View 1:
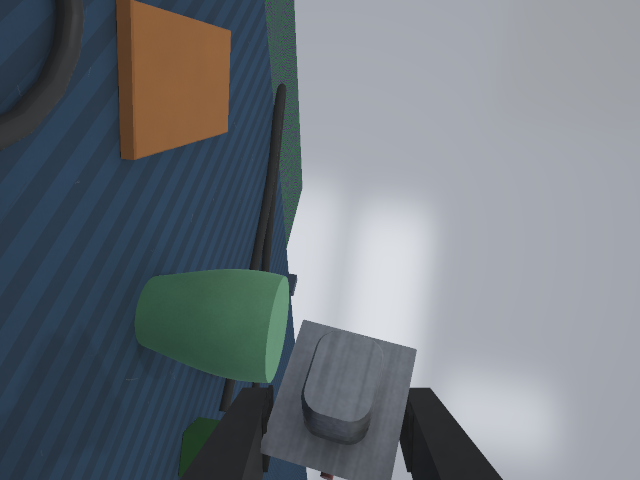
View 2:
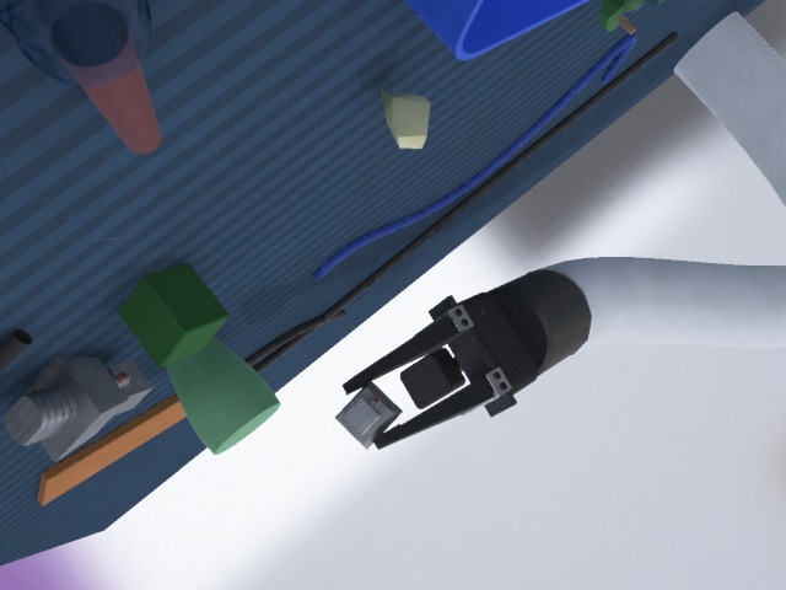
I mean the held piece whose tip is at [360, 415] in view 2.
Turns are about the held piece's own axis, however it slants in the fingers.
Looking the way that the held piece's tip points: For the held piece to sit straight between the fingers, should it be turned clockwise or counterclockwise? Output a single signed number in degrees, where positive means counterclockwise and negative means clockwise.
16
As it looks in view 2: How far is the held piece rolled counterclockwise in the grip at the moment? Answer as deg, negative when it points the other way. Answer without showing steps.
16
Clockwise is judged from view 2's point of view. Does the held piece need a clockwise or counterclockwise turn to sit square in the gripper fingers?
Clockwise
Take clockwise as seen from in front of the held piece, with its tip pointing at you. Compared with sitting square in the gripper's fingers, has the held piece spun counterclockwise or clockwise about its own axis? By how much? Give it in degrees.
Counterclockwise, 16 degrees
